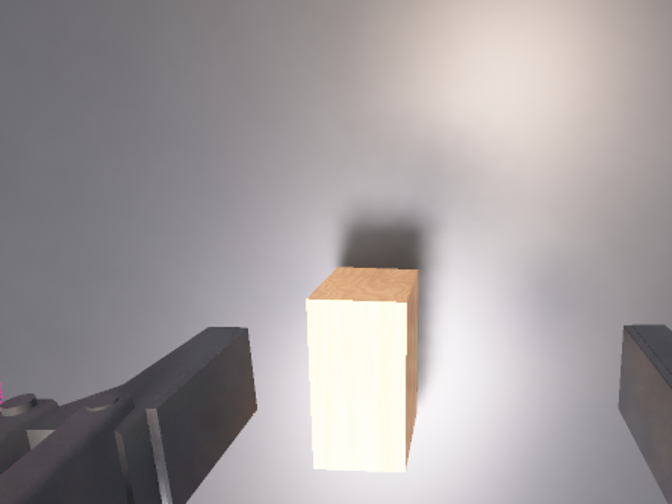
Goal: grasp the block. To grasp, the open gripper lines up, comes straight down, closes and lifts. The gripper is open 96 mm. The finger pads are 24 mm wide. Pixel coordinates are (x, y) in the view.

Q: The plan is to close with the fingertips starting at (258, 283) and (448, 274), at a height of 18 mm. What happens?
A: It's held firmly, and lifts cleanly.
